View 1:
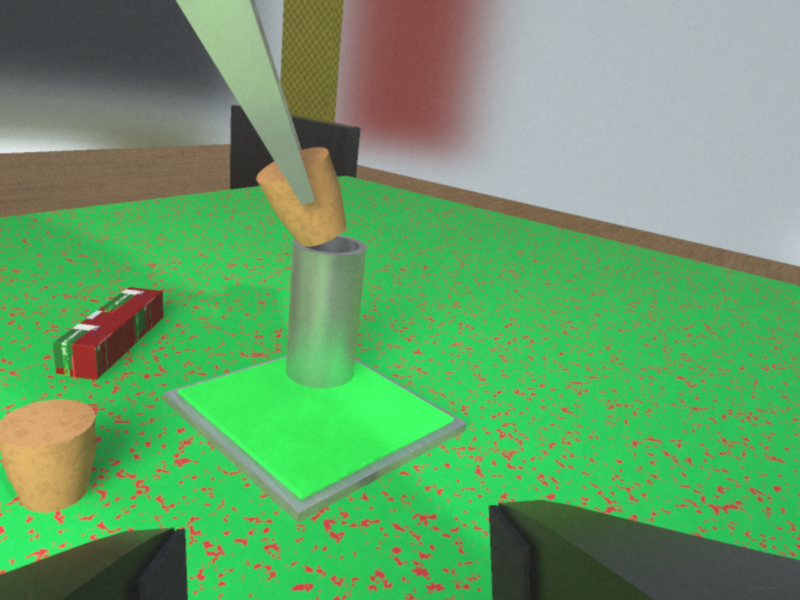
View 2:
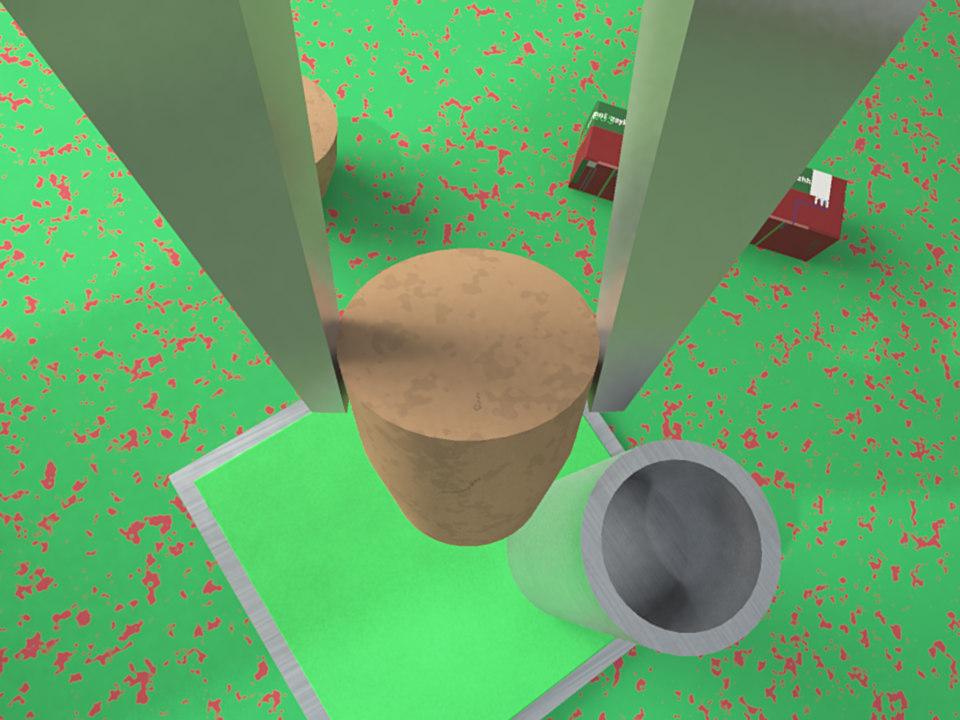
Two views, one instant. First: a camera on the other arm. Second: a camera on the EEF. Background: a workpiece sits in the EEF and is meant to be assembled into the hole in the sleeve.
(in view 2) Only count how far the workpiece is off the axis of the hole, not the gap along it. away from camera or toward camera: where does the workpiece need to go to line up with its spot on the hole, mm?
away from camera, 35 mm
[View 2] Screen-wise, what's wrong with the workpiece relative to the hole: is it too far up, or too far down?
It's too far up on the screen.
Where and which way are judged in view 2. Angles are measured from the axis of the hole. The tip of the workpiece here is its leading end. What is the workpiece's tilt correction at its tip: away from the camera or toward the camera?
The tip needs 2° toward the camera.
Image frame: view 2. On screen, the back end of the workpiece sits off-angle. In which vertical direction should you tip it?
Down
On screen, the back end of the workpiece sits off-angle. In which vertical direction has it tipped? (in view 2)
Up
